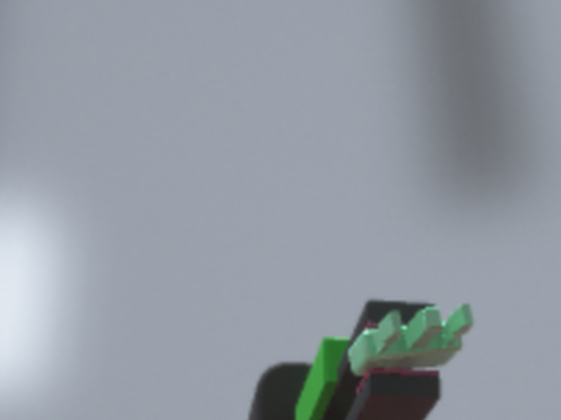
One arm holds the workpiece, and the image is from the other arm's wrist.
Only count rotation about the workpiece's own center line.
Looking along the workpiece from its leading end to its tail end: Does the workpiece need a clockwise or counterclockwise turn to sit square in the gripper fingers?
Clockwise
